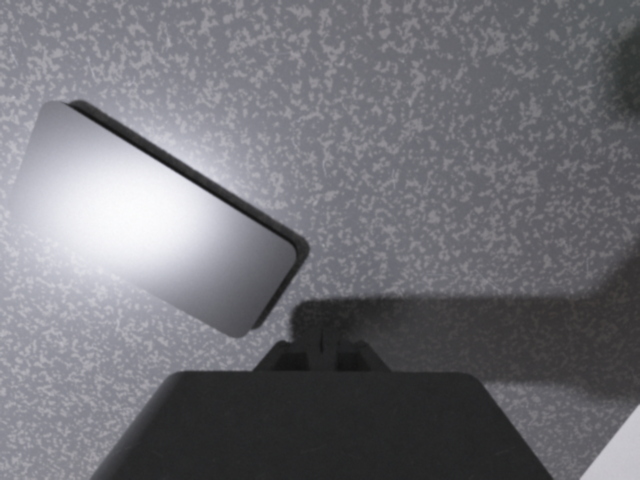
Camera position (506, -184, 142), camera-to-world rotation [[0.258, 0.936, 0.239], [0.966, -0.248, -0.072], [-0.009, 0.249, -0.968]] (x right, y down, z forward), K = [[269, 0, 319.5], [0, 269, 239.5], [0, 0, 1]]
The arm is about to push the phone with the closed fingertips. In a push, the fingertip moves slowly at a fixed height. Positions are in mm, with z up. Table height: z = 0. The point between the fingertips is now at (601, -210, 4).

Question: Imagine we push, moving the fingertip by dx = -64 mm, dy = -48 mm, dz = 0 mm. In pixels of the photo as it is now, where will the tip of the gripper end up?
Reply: (207, 263)

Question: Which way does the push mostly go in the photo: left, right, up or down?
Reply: left

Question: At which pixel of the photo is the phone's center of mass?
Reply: (159, 230)

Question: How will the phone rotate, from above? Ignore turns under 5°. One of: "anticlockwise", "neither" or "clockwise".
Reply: neither
